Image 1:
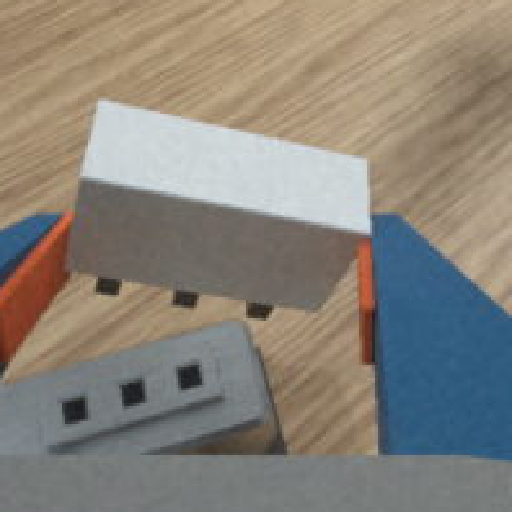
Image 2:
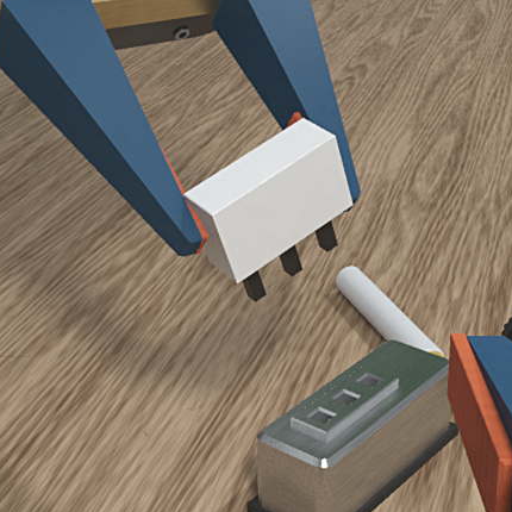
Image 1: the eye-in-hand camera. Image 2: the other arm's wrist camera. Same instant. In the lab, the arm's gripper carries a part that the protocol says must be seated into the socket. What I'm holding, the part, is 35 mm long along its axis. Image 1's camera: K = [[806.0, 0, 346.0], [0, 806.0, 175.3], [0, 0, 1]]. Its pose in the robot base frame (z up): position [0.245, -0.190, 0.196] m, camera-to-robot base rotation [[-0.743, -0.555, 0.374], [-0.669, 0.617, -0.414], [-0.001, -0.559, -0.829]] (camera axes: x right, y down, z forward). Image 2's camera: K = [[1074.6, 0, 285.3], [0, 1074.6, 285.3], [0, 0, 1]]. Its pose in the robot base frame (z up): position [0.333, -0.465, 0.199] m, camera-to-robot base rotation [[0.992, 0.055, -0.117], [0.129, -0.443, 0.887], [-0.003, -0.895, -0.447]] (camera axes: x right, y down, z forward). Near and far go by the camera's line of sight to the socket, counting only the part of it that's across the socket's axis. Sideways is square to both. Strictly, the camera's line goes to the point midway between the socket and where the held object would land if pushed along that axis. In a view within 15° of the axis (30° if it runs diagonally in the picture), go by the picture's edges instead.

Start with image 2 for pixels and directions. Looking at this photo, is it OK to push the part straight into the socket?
Not yet. Swing the part's tail end 13° right and 16° to the far side, pivoting on its leading end. Turn it 17° counterclockwise, as seen from its tail end. Move the part 1.49 cm right and 1.11 cm to the far side. Then slide it straight in.

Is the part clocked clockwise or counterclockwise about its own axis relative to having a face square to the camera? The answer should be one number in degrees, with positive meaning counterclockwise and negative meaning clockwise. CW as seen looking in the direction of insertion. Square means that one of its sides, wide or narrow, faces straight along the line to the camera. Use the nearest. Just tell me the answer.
25
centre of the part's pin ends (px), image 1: (184, 297)
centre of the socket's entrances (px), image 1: (131, 392)
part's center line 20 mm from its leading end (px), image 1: (211, 229)
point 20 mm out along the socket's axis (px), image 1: (107, 356)
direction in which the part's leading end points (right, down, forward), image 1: [-0.34, 0.59, 0.73]
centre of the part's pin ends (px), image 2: (293, 270)
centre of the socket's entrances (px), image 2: (346, 396)
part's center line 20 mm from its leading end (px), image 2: (274, 211)
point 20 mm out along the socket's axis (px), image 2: (347, 336)
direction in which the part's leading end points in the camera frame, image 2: [0.24, 0.72, 0.65]
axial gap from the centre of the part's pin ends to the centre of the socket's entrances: 4.57 cm
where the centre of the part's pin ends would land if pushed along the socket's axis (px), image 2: (293, 417)
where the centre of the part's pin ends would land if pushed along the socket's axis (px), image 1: (220, 392)

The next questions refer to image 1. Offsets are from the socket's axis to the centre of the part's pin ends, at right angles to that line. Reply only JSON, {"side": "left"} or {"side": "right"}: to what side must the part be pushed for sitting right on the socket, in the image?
{"side": "left"}

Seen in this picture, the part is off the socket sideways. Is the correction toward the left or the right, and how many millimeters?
Toward the left, 15.7 mm
